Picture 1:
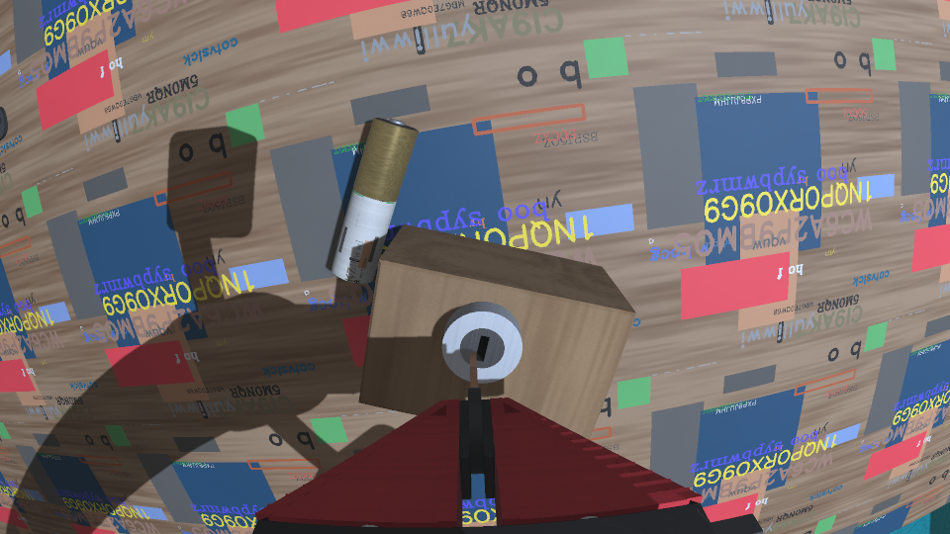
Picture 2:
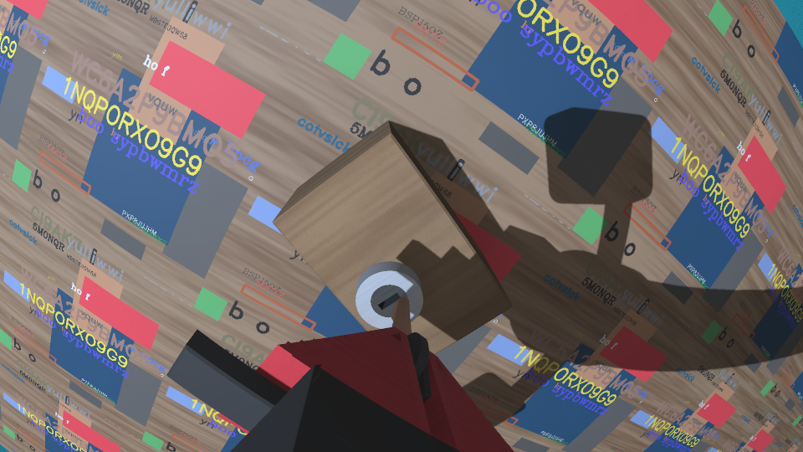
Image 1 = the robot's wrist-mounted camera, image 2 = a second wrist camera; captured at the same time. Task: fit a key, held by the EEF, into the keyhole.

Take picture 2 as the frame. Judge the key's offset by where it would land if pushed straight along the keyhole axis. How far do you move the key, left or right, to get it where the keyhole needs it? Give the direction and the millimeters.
3.7 mm left

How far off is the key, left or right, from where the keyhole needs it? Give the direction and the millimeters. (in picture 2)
3.7 mm right

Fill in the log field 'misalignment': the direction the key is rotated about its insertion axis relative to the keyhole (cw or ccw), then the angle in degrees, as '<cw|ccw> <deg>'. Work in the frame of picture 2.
ccw 14

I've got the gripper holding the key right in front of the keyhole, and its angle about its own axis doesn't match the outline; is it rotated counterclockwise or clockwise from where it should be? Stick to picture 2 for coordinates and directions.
It's rotated 14° counterclockwise from where it should be.

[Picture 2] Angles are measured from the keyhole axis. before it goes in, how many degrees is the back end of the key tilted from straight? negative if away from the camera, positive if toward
+2°

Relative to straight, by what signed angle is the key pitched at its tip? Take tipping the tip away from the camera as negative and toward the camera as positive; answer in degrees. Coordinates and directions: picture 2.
-2°

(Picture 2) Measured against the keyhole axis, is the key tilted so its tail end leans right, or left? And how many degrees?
left, 1°

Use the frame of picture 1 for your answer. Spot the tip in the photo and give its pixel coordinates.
[473, 355]

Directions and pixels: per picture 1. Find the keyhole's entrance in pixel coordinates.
[482, 348]

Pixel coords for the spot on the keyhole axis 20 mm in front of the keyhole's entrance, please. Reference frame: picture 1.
[482, 380]

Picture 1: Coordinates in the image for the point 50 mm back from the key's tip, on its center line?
[476, 455]

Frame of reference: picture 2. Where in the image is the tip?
[399, 301]

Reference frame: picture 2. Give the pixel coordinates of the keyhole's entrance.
[389, 301]

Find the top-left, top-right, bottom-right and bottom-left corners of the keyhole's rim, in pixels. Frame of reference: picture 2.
[377, 304], [396, 292], [401, 297], [382, 310]

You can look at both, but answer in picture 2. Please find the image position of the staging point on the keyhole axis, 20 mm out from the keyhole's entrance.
[390, 330]

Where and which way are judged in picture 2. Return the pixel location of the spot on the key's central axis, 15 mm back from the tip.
[400, 322]

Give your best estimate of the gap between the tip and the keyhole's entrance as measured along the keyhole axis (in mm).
0.2 mm

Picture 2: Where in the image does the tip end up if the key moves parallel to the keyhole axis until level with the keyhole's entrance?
[399, 301]

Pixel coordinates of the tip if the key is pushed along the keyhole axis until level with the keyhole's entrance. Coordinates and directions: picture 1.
[473, 355]
